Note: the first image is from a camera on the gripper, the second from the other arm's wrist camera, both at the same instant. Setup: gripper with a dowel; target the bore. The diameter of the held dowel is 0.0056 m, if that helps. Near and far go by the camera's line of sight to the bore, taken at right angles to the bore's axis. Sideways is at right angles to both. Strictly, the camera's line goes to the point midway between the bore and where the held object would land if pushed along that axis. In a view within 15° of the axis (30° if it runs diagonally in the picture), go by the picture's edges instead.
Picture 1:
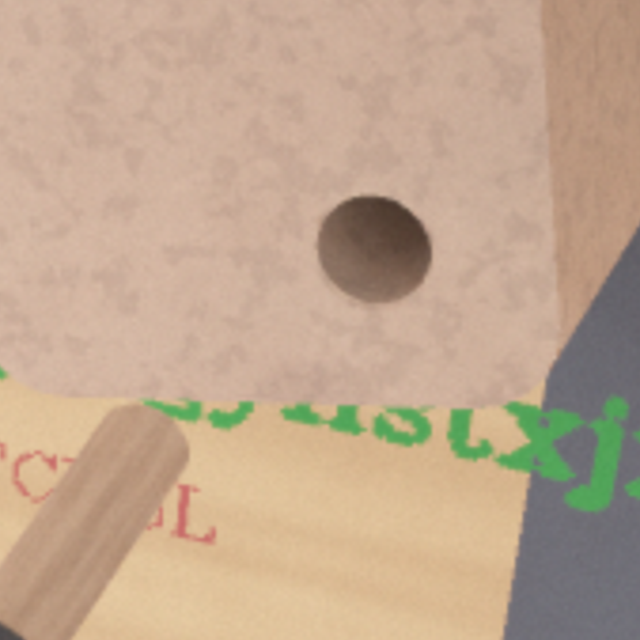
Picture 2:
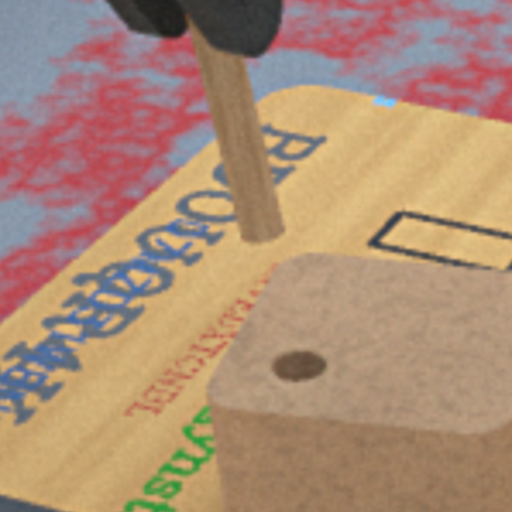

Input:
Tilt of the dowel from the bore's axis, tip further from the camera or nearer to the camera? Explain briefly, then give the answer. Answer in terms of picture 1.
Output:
Tip at [143, 444]
10 mm back along its center line: [77, 541]
If it were straight, that would be at [80, 522]
The difference has a component of 17.7 px further from the camera
At about 14.49 px/mm, that's 17.7 / 14.49 = 1.2 mm
Its back end leans asin(1.2 / 10) = 7° that way, so its tip points nearer to the camera
=> nearer

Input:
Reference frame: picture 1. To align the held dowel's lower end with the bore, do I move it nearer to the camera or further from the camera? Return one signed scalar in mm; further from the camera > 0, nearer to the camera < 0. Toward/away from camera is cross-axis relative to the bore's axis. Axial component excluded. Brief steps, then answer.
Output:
Picture 1: tip at [143, 444], bore at [372, 251]
Picture 2: tip at [263, 233], bore at [298, 364]
Let g be the gap along the axis, d the offset away from picture 1's camera, and s the offset to the right in picture 1
s ≈ -3.6 mm
In picture 1 it looks 16.4 mm out along the axis: 0.48 g + 0.88 d + 0.02 s = 16.4
In picture 2 it looks 17.3 mm out along the axis: 0.82 g + 0.5 d - 0.28 s = 17.3
Solving: g = 12.7 mm, d = 11.8 mm
=> -11.8

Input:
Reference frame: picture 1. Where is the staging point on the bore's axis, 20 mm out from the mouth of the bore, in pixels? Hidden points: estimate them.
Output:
[260, 398]

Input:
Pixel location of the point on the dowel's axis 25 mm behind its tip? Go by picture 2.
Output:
[219, 54]

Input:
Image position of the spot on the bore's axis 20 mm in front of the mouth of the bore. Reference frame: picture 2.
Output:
[283, 231]

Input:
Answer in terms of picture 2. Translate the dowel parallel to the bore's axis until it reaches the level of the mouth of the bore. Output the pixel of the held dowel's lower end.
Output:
[273, 314]

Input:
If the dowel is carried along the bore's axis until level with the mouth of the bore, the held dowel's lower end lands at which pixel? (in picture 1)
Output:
[216, 353]

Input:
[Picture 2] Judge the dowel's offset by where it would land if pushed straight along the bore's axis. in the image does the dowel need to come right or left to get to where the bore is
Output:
right

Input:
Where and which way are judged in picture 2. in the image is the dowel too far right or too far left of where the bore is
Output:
too far left
